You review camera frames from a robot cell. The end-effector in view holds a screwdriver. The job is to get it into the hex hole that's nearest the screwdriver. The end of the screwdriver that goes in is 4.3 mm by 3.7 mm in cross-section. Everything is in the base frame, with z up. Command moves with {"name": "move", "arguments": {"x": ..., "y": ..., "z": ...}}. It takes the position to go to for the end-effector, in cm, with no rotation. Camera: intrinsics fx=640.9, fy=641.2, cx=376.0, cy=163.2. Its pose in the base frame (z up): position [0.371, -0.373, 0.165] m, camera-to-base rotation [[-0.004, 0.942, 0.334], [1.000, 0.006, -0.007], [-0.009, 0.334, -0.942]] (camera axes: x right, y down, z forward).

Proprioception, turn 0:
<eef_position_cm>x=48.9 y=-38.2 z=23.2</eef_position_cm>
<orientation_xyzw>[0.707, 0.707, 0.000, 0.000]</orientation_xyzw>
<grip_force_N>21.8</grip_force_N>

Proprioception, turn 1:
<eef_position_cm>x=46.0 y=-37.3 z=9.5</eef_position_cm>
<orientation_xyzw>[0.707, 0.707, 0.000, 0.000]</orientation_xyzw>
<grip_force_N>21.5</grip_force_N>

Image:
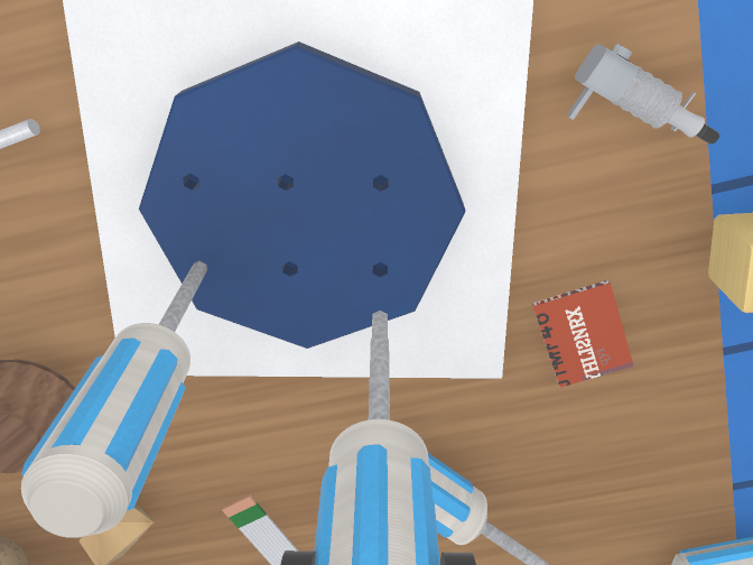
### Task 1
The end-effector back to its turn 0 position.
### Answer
{"name": "move", "arguments": {"x": 48.9, "y": -38.2, "z": 23.2}}

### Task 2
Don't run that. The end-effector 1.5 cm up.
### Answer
{"name": "move", "arguments": {"x": 46.0, "y": -37.3, "z": 11.0}}

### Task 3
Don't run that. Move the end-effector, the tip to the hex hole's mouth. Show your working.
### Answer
Now at x=46.0 y=-37.3 z=9.5
Move by x=0.0 y=0.0 z=-2.4
x: 46.0 + 0.0 = 46.0
y: -37.3 + 0.0 = -37.3
z: 9.5 - 2.4 = 7.1
Answer: {"name": "move", "arguments": {"x": 46.0, "y": -37.3, "z": 7.1}}
